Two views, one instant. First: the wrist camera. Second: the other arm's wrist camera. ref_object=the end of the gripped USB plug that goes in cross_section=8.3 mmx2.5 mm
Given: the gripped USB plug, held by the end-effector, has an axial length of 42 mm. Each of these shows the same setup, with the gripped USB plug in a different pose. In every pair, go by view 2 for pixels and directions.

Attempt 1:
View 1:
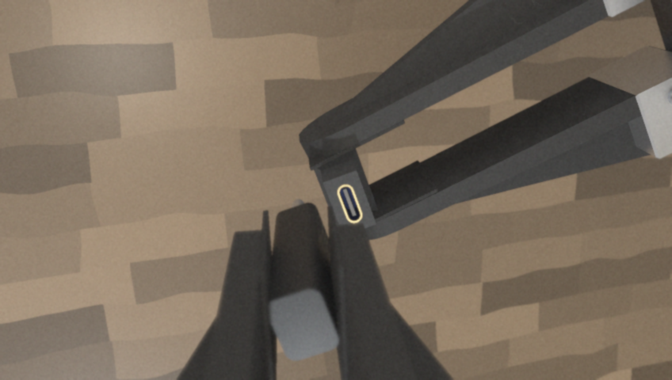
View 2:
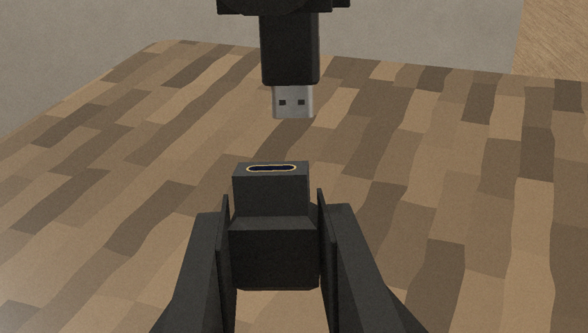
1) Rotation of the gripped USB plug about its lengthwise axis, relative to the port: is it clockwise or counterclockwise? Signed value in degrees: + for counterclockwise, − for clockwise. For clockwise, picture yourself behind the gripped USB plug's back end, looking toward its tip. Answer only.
-1
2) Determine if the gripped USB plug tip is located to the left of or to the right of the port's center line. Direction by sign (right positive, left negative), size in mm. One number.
5
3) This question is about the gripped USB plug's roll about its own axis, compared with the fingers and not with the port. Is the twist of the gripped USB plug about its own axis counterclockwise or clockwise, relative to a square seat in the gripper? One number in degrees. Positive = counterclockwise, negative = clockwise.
17
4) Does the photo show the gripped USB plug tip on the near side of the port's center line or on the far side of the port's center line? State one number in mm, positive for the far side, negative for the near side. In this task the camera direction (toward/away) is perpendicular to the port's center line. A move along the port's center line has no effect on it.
9
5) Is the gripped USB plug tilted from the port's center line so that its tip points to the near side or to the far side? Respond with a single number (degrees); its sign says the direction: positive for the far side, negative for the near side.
-2
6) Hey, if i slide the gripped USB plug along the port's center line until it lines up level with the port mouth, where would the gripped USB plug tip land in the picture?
[294, 151]

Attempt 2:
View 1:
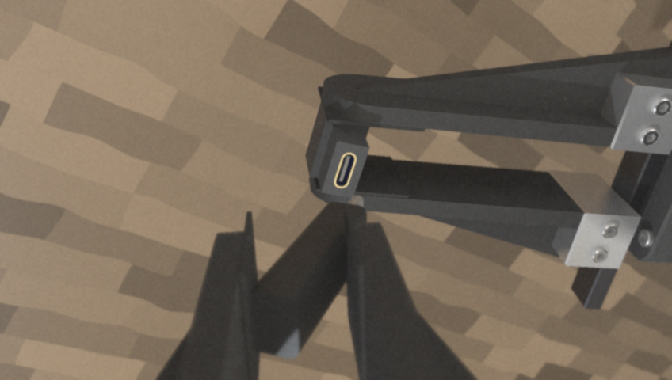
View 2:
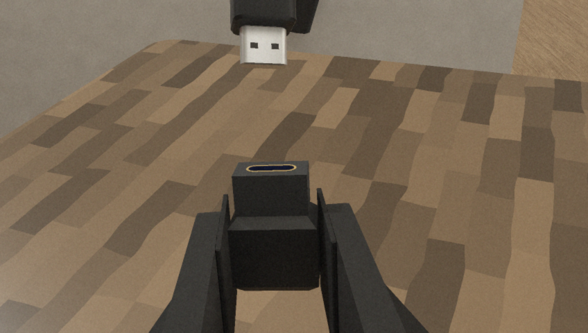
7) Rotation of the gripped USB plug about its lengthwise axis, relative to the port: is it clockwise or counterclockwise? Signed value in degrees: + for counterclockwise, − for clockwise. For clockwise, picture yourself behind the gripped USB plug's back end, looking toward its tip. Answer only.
17
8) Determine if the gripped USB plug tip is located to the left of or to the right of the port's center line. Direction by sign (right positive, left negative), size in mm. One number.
0
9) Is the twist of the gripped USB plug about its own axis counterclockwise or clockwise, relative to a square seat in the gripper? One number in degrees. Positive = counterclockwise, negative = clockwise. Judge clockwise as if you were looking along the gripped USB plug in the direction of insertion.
-2
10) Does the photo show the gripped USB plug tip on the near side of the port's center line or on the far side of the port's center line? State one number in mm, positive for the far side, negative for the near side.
0
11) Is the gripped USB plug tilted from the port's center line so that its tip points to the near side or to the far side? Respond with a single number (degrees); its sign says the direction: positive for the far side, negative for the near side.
-28
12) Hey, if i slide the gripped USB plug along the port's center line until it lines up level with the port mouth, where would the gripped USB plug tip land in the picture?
[270, 168]

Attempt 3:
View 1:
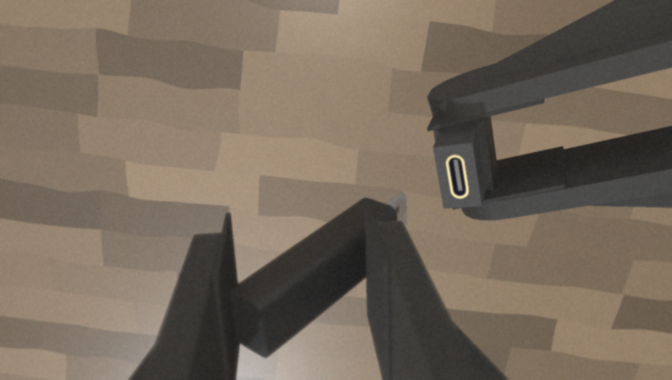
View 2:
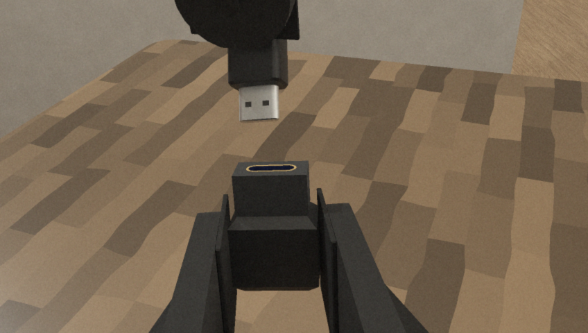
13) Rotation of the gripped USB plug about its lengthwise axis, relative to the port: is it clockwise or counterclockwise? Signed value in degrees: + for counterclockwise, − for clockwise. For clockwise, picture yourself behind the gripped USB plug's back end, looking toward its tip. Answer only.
-10
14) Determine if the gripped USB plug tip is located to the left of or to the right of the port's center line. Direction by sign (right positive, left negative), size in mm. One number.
-2
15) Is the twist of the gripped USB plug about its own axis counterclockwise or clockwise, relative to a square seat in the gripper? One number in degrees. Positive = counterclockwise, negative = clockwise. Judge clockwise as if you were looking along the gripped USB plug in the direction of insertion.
5
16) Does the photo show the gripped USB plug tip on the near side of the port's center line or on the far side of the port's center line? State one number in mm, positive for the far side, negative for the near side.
11
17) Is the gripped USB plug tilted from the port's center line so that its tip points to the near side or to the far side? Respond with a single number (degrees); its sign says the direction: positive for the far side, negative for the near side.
-24
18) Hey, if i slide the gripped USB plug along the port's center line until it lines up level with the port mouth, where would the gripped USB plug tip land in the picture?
[261, 151]

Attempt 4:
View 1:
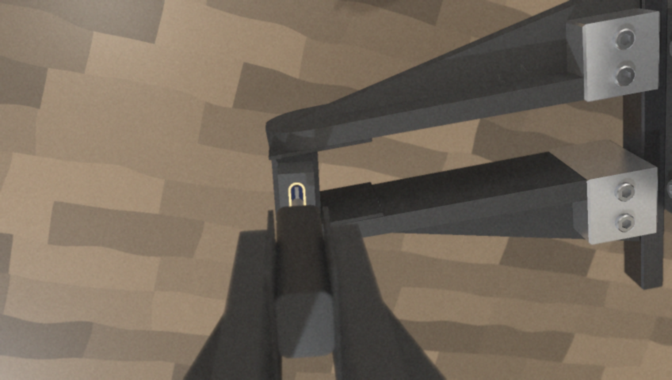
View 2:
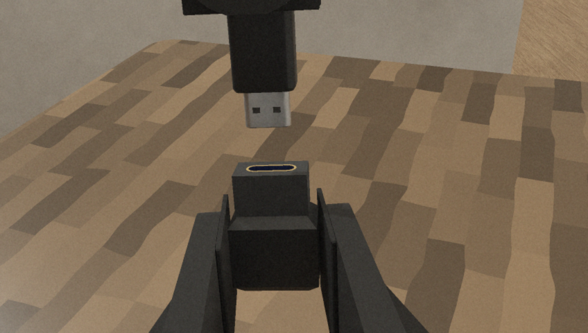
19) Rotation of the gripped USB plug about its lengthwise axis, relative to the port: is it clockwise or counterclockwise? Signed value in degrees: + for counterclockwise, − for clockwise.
0
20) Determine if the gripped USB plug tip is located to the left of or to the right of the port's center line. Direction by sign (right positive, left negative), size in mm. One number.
0
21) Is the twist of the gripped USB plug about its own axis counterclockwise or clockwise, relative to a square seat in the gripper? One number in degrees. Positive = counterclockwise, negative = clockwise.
0
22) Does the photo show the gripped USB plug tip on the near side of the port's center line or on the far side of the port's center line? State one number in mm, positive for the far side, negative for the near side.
0
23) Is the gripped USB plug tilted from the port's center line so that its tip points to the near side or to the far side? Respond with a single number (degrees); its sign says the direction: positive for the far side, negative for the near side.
0
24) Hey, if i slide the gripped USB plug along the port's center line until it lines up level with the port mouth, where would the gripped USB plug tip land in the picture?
[271, 168]
